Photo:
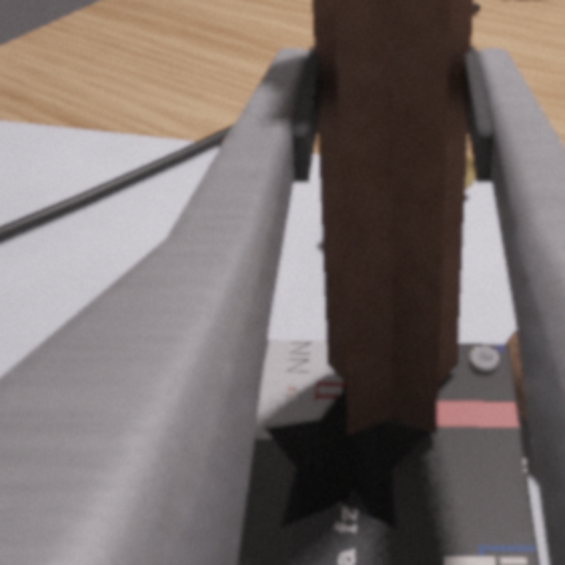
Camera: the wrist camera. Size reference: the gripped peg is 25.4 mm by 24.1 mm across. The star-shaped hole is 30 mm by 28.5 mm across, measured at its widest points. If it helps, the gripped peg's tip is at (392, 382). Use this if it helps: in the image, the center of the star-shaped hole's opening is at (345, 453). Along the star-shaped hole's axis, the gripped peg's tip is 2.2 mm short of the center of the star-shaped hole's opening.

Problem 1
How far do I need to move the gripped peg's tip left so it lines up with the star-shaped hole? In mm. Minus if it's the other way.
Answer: +8.8

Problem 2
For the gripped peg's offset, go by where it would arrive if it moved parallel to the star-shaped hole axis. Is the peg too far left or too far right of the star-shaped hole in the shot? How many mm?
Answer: Right, 8.8 mm

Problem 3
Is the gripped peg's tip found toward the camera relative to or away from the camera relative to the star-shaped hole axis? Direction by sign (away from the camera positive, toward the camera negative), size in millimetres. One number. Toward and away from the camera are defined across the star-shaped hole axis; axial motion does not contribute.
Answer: +12.3

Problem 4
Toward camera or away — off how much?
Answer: 12.3 mm away from the camera.

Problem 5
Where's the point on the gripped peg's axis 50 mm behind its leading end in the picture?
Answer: (392, 160)

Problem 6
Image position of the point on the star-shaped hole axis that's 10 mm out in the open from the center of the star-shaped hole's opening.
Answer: (344, 412)

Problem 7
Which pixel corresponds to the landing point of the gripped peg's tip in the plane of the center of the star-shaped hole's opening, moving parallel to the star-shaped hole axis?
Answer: (392, 391)
